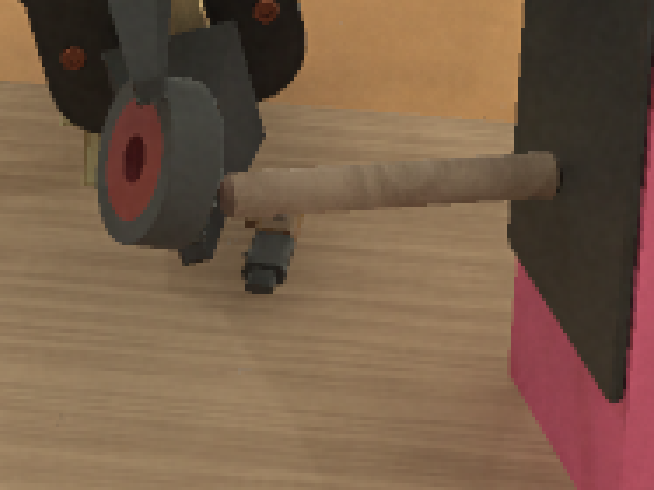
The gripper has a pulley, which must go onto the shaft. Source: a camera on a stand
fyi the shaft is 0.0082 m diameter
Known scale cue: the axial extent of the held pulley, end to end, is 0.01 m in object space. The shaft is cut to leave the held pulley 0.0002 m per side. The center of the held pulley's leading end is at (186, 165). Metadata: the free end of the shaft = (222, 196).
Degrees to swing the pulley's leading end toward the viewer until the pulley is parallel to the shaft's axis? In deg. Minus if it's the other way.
15
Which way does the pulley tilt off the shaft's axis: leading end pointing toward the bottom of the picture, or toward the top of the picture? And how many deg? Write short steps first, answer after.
Leading end at (186, 165)
10 mm back along its center line: (135, 158)
If it were straight, that would be at (131, 169)
The difference has a component of 9.8 px toward the top of the picture
At about 5.73 px/mm, that's 9.8 / 5.73 = 1.7 mm
Its back end leans asin(1.7 / 10) = 10° that way, so its leading end points toward the bottom of the picture
Answer: 10° down
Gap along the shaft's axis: 6.8 mm
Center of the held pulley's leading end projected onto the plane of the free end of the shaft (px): (224, 162)
